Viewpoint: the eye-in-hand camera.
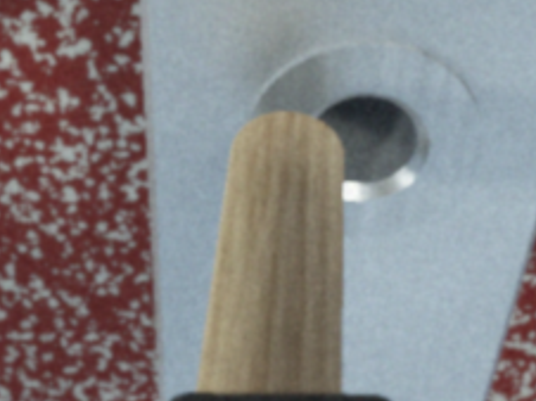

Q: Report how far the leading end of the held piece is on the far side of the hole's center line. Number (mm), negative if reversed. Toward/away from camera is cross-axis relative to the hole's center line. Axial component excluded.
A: -4.0
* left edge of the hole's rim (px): (308, 150)
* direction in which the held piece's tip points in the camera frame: [0.03, -0.68, 0.73]
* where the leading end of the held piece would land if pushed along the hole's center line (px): (288, 120)
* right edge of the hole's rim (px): (418, 146)
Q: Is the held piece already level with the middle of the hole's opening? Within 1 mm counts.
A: no
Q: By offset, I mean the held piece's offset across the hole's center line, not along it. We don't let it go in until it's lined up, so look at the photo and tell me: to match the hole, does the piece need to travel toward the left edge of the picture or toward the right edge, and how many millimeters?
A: Toward the right edge, 7.7 mm
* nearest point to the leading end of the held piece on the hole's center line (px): (365, 177)
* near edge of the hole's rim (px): (363, 102)
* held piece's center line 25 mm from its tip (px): (273, 336)
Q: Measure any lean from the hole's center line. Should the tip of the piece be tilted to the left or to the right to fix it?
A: The tip should be tilted to the left.
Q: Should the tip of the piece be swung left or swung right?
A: It should be swung left.
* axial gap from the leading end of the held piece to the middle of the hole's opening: 4.9 mm
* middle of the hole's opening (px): (363, 148)
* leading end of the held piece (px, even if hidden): (287, 149)
